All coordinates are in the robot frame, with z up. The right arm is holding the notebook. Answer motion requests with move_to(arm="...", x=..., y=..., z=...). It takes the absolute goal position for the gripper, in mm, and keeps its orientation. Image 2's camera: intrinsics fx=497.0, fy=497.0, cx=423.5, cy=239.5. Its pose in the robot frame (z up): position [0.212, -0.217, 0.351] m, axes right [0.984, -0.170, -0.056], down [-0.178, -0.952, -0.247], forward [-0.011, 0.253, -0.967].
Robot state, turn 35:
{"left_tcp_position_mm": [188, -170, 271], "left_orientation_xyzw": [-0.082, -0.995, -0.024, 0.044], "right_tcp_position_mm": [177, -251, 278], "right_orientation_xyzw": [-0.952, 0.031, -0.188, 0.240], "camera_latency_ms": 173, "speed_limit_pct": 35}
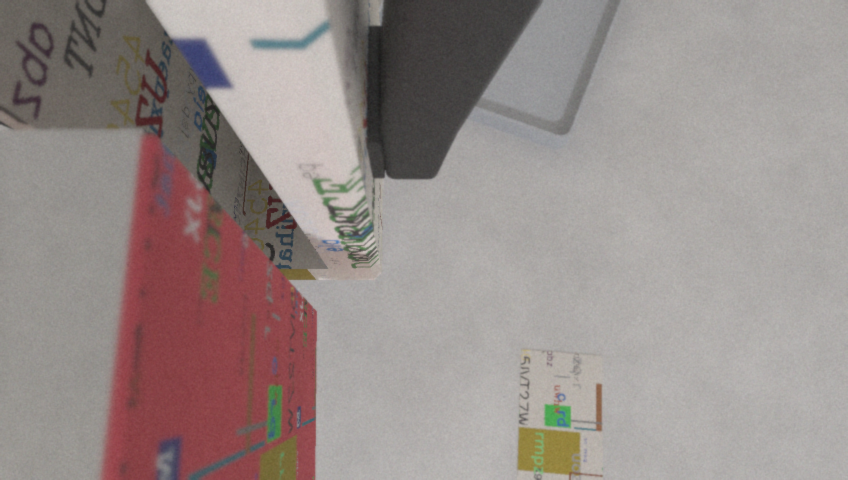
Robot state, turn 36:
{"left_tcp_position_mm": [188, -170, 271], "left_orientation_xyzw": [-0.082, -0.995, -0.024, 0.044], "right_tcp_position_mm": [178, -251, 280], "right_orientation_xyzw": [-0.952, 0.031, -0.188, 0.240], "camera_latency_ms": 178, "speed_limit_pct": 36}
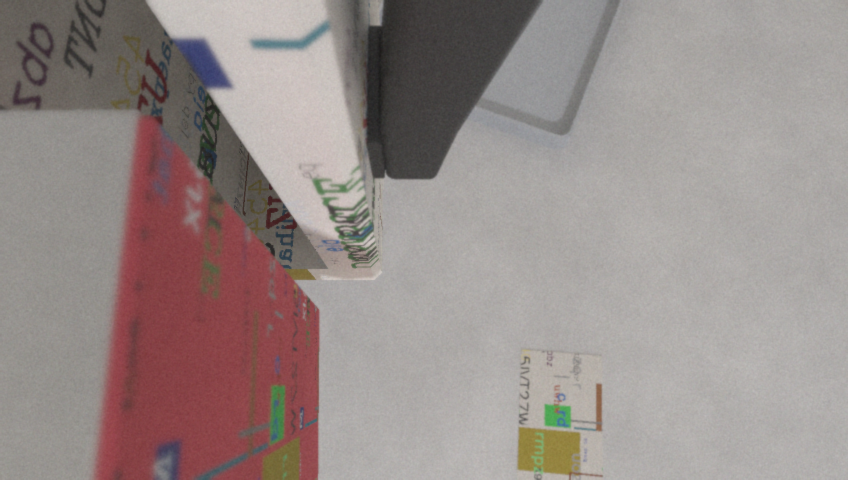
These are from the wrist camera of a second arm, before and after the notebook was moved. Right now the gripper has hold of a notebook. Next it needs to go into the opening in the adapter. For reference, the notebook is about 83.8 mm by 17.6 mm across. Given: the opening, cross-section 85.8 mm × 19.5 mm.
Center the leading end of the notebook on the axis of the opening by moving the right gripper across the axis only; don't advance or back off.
move_to(arm="right", x=178, y=-251, z=283)
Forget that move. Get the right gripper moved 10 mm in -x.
move_to(arm="right", x=168, y=-251, z=280)
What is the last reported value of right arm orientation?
[-0.952, 0.031, -0.188, 0.240]
